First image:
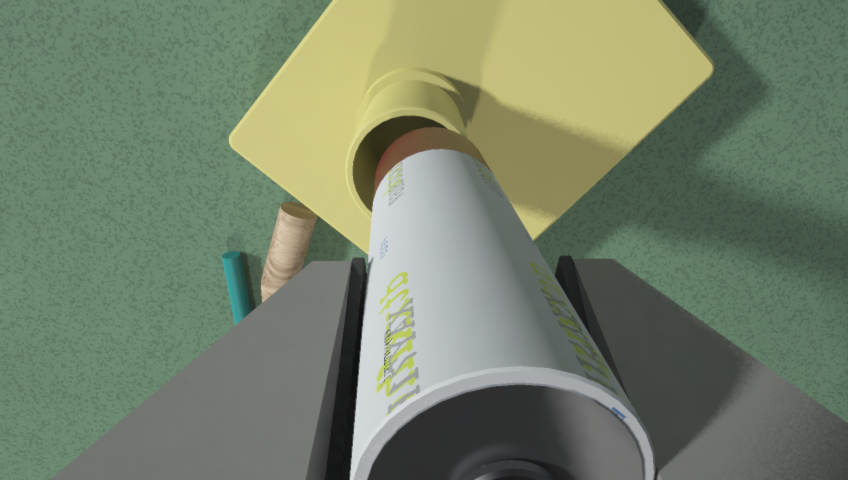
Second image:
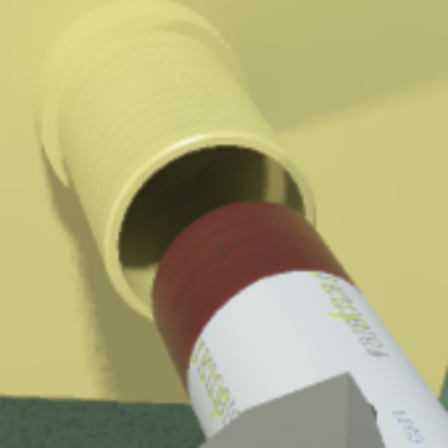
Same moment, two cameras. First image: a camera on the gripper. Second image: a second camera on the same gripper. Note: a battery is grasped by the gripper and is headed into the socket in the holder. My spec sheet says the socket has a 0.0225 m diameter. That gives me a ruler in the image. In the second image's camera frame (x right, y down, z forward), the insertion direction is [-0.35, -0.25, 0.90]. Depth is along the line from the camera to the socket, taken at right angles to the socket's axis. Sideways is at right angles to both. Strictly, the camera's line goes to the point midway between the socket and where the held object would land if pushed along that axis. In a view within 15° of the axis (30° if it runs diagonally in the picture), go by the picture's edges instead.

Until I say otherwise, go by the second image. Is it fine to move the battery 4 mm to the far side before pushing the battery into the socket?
No. That move goes the wrong way. Tilt the battery's rear end 2.8 degrees to the near side, pivoting on its tip. Move the battery 4 mm to the near side. Then guide it straight in.
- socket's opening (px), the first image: (410, 173)
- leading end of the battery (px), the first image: (431, 183)
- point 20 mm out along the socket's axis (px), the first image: (408, 210)
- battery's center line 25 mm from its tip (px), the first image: (444, 236)
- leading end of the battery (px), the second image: (240, 282)
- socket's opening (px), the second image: (213, 234)
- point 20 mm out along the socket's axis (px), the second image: (261, 321)
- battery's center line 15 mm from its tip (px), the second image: (282, 355)
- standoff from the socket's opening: 5 mm
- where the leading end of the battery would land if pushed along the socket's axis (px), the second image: (227, 260)
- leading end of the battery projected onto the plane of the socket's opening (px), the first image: (431, 174)
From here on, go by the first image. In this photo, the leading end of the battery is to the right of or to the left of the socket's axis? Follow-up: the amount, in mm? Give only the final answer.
right, 4 mm
